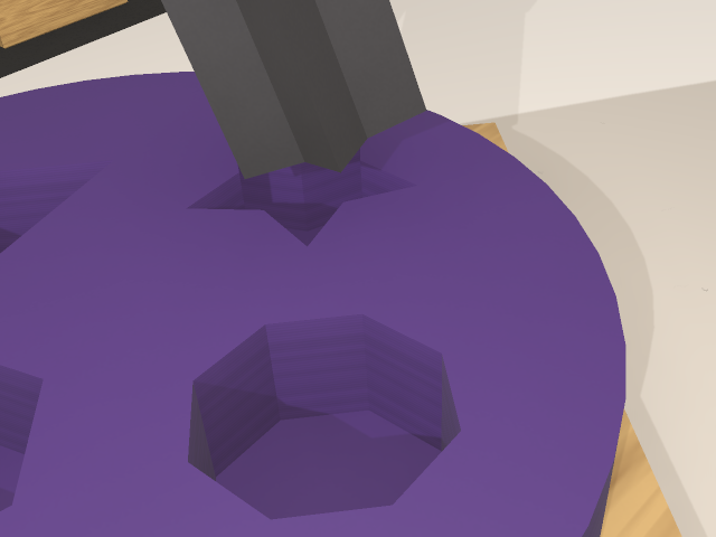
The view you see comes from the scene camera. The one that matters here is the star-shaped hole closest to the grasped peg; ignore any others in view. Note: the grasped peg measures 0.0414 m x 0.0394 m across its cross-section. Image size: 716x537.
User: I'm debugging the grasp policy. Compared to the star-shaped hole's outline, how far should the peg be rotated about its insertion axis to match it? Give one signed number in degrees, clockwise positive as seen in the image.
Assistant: 2°
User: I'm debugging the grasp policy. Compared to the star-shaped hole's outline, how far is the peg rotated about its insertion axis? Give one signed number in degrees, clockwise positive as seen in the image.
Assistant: -2°
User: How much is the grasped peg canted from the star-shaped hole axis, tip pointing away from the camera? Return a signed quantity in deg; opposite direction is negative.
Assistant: -8
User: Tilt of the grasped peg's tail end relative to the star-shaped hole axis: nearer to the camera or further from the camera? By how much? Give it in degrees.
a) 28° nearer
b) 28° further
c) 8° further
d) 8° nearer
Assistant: c
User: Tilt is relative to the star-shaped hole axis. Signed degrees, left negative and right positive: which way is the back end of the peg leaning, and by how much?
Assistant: -16°
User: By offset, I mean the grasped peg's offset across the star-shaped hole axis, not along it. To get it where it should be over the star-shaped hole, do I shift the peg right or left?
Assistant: left
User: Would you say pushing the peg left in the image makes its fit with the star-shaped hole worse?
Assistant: No
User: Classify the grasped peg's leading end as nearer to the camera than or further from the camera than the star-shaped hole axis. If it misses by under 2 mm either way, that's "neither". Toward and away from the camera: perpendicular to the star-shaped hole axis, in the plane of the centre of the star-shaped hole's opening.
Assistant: neither
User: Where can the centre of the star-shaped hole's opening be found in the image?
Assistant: (300, 176)
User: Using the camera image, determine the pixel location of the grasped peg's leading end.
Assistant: (332, 134)
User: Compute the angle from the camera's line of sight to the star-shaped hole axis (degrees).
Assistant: 58
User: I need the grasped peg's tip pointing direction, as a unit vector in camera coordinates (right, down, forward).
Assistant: [0.33, 0.81, 0.49]
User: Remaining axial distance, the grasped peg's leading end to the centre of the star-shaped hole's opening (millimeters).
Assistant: 10.1 mm
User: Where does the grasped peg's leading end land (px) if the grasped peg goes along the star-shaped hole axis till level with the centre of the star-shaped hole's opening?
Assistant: (335, 173)
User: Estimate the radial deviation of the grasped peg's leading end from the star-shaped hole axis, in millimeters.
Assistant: 7.9
